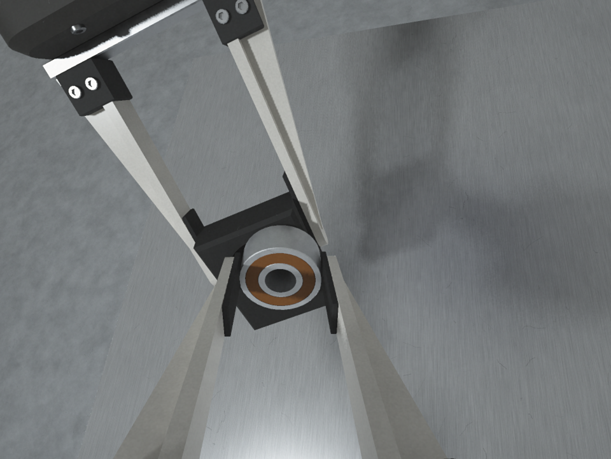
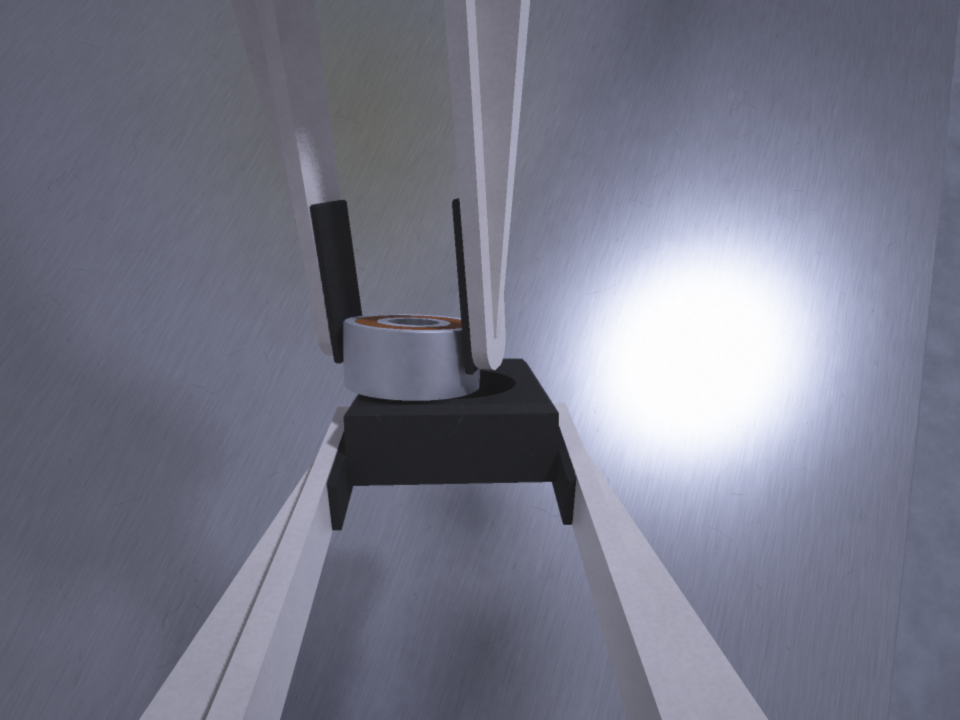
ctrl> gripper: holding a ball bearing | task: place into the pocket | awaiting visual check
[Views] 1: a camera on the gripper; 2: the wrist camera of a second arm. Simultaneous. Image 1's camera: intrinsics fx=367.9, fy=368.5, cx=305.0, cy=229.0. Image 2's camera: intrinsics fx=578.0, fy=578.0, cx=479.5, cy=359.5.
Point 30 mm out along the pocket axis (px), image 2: (448, 267)
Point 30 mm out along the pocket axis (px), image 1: (265, 318)
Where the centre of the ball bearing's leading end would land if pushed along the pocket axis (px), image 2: (412, 387)
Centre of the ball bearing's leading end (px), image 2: (412, 383)
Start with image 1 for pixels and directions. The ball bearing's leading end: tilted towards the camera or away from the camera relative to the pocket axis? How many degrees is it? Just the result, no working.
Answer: 1° towards
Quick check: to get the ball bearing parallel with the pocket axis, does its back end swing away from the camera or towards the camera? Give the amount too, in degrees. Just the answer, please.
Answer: 1° towards
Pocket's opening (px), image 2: (449, 382)
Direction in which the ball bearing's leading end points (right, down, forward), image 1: [-0.01, -0.56, 0.83]
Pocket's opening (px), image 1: (267, 270)
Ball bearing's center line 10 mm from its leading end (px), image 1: (281, 271)
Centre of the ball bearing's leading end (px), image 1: (281, 257)
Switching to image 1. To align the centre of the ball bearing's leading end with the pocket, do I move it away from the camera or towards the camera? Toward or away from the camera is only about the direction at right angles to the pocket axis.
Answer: Away
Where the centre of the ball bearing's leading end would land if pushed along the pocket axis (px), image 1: (281, 255)
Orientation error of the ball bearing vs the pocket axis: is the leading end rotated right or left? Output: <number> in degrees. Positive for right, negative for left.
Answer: 2
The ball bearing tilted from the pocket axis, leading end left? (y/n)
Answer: No
